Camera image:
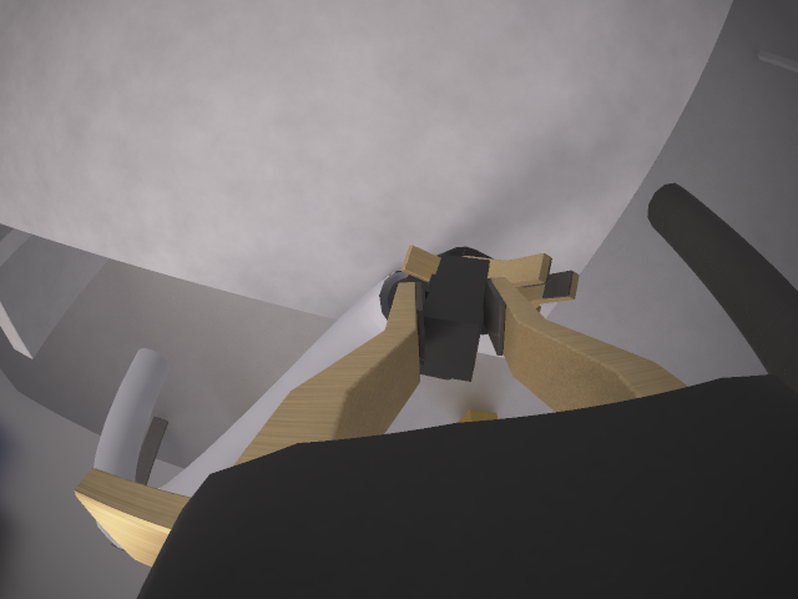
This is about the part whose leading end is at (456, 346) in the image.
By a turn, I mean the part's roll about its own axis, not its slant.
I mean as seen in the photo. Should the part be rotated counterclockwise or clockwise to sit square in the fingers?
Counterclockwise
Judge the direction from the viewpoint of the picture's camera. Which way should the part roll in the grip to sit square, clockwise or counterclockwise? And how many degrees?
17 degrees counterclockwise
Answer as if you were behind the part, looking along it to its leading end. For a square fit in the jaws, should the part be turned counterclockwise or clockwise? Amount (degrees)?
17 degrees counterclockwise
